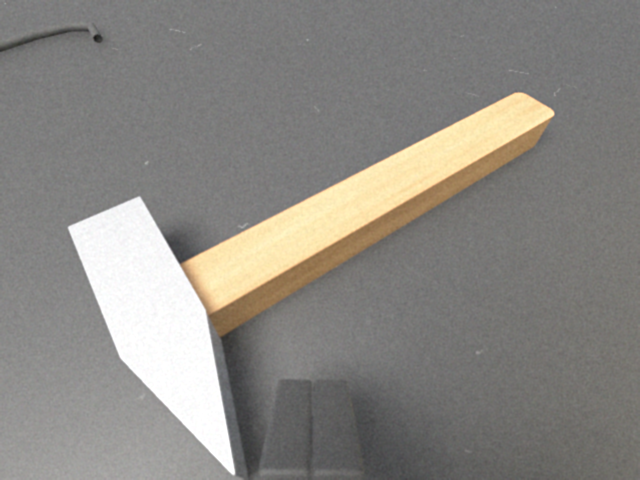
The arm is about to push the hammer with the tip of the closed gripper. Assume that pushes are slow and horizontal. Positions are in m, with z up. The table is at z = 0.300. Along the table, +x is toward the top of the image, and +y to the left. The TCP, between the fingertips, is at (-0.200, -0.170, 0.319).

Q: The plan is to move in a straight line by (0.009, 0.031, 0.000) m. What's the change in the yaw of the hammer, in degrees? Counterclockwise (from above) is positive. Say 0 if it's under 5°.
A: -15

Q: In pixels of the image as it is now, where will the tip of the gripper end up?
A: (209, 371)

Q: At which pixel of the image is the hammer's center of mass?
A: (191, 293)

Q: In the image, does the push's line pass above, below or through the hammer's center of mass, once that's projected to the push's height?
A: Below it

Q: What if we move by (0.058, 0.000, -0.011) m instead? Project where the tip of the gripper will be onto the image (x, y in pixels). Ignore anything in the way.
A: (314, 254)

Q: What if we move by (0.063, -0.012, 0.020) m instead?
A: (351, 192)

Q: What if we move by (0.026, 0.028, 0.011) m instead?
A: (219, 301)

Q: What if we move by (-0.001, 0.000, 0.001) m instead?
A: (312, 406)
